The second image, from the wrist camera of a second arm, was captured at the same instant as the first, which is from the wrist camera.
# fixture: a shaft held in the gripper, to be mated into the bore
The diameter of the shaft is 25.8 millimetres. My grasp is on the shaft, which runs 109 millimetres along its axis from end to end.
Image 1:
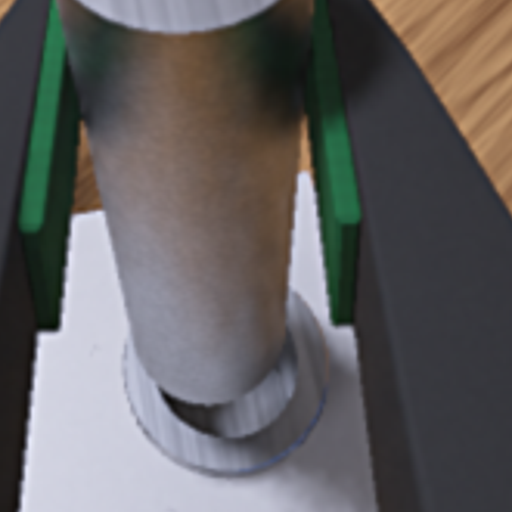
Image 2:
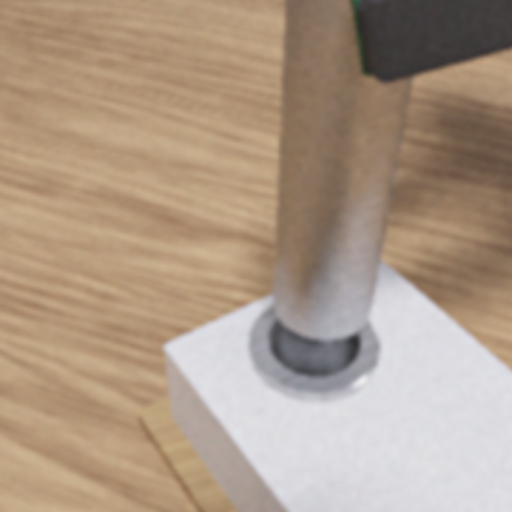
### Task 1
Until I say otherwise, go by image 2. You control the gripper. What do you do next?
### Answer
Shift the shaft 1.1 mm left and 2.5 mm away from the camera. Then slide it straight in.
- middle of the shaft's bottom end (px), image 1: (207, 323)
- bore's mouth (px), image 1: (225, 360)
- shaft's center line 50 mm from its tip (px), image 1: (199, 193)
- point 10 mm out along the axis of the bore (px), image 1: (224, 342)
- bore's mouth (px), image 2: (314, 340)
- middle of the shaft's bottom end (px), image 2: (322, 302)
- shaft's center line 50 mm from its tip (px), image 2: (340, 136)
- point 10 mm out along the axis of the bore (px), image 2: (316, 316)
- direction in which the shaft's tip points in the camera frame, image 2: [-0.01, 0.72, 0.70]
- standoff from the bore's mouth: 18.0 mm
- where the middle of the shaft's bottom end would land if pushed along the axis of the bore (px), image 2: (317, 347)
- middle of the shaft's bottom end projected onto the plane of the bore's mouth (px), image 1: (210, 358)
